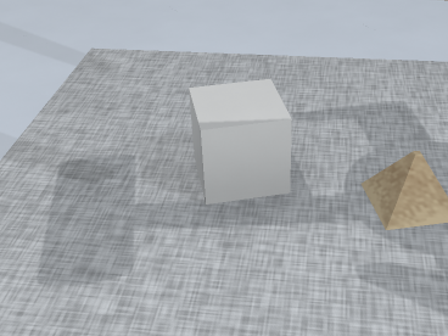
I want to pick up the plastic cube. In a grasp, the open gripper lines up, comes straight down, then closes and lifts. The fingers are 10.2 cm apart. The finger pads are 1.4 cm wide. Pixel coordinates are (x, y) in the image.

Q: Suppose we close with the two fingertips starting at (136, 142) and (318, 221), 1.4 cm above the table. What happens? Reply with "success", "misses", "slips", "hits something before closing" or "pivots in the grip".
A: slips
